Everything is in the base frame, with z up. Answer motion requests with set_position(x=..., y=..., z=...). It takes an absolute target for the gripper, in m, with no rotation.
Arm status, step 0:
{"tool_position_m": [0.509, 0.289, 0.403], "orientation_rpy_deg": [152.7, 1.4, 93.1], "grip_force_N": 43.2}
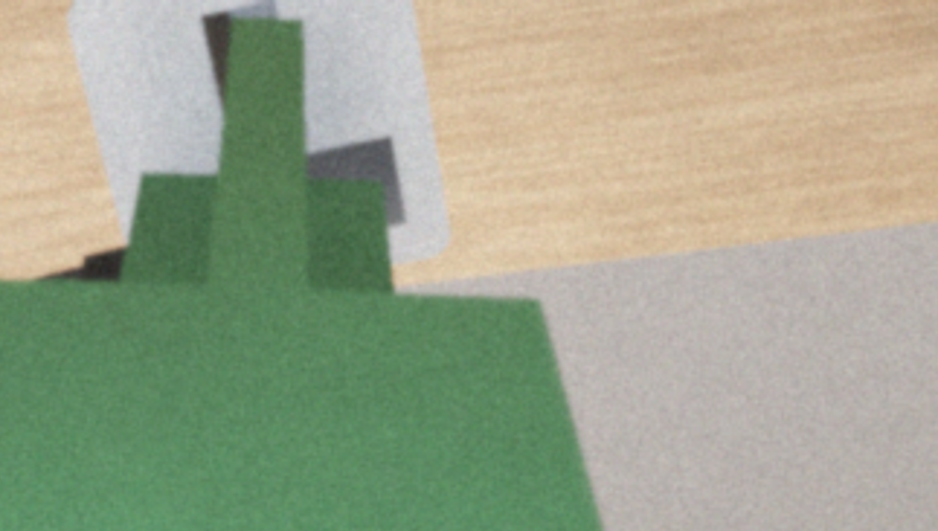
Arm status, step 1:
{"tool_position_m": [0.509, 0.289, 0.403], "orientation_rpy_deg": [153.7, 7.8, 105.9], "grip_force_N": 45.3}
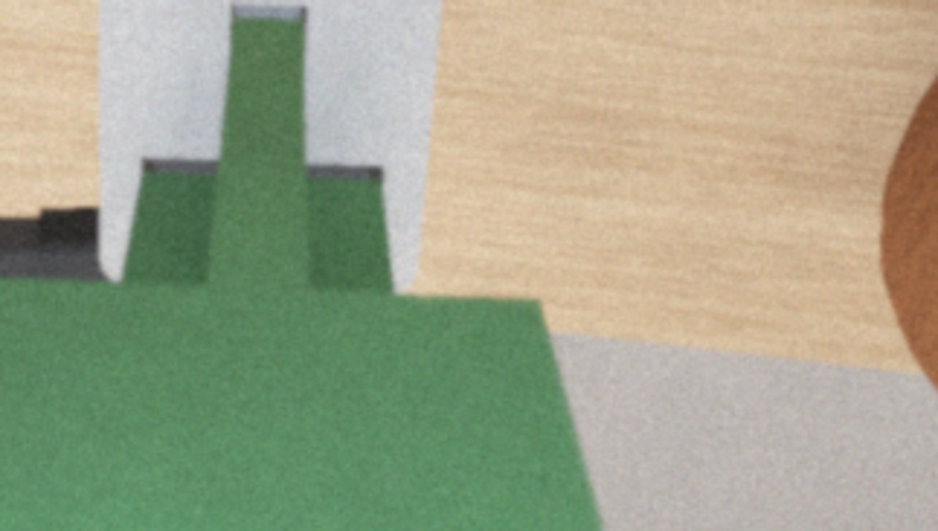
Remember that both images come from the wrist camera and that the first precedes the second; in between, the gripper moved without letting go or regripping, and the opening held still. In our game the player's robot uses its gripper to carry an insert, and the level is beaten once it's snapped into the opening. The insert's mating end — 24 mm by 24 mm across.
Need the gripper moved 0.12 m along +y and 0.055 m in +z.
set_position(x=0.509, y=0.409, z=0.458)
